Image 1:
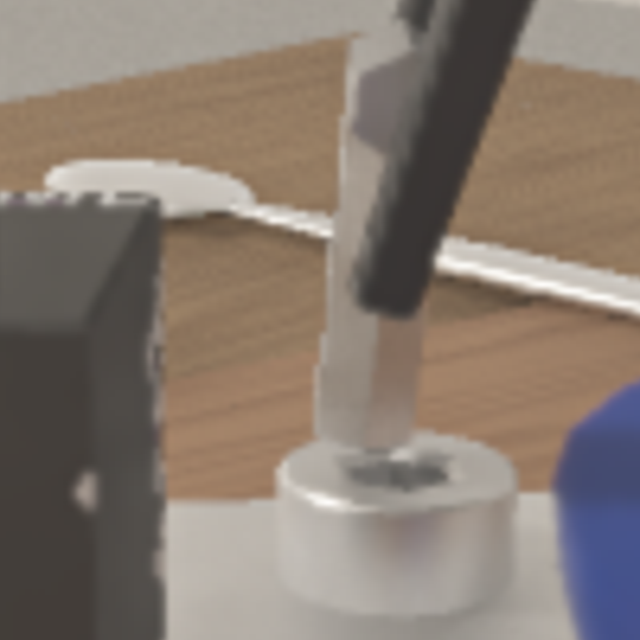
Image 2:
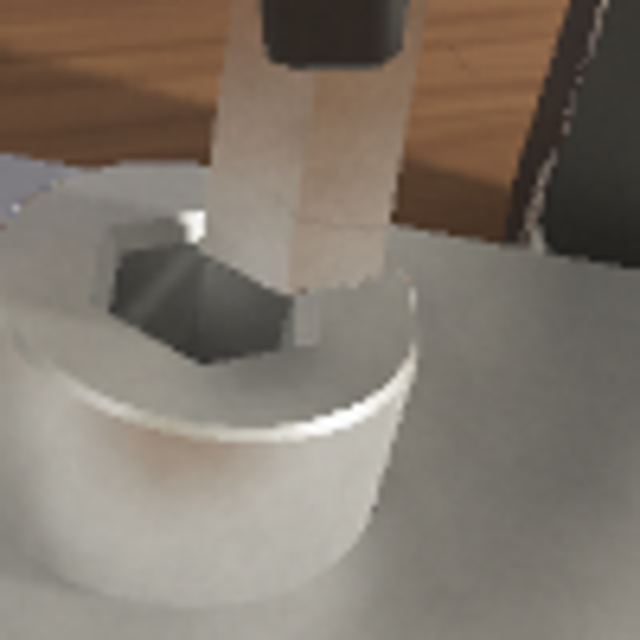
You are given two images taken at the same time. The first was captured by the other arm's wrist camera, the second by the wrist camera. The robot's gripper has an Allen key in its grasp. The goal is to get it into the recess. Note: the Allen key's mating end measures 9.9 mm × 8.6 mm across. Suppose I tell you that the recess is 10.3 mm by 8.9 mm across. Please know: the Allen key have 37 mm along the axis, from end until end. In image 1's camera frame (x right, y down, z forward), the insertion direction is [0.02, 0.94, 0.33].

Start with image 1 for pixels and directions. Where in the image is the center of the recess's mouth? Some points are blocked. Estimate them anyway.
[398, 467]

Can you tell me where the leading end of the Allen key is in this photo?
[360, 437]

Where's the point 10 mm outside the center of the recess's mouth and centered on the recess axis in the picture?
[400, 360]

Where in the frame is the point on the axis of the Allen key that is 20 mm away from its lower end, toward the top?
[385, 218]

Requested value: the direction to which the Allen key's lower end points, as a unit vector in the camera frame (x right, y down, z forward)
[-0.08, 0.94, 0.32]

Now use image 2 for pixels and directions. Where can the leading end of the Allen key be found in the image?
[293, 244]

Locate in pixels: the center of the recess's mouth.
[209, 283]

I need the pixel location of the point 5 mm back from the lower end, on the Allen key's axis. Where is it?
[307, 155]

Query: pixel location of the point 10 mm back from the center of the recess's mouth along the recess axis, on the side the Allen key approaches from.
[254, 107]

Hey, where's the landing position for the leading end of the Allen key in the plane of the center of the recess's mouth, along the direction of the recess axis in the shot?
[279, 295]

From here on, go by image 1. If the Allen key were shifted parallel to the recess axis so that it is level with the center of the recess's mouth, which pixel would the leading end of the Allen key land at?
[360, 469]

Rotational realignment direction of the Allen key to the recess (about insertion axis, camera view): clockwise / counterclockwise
counterclockwise

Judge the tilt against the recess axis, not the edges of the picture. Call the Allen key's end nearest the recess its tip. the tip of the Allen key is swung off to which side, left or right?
left

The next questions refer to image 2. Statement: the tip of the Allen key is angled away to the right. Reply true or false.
true
